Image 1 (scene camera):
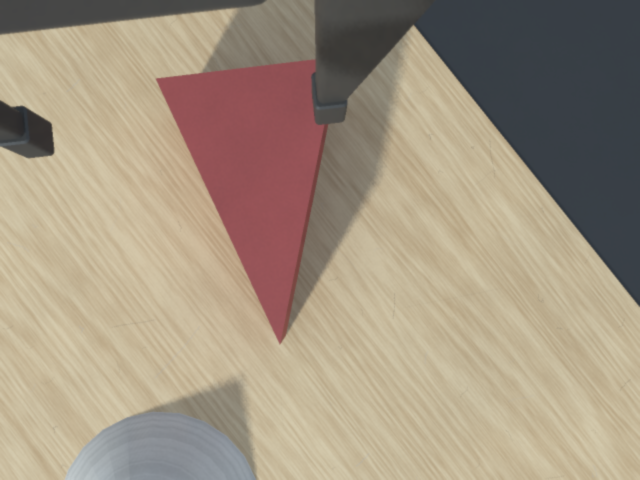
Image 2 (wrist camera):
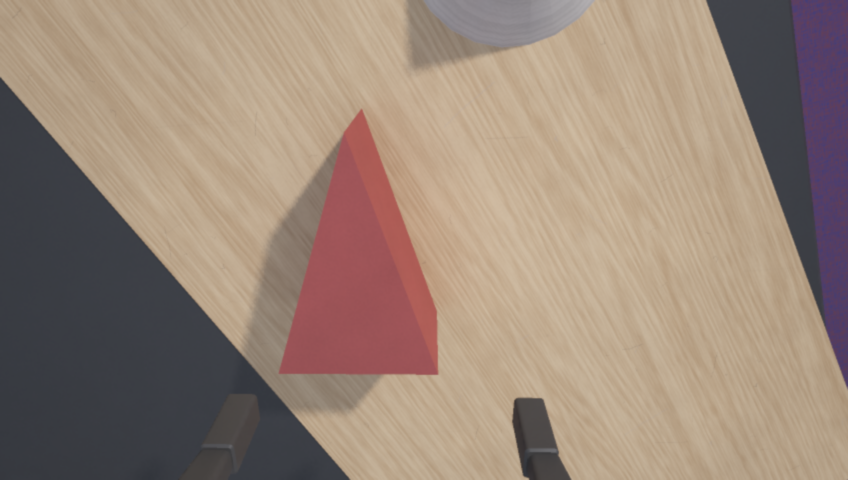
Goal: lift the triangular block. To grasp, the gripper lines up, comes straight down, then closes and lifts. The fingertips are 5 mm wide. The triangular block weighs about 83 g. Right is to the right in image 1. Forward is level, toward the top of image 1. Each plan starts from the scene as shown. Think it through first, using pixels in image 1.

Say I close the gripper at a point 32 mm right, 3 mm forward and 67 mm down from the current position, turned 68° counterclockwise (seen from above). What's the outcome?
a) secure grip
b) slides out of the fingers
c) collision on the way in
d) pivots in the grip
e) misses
Open fingertips: (293, 248) and (342, 65)
Their height above the table: 21 mm
Way in: a finger hits the triangular block at (295, 270).
Answer: c

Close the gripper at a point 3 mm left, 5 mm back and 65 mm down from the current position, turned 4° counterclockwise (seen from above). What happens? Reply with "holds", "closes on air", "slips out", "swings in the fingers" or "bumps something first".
Open fingertips: (113, 197) and (304, 162)
Their height above the table: 23 mm
Way in: a finger hits the triangular block at (321, 137).
Answer: bumps something first
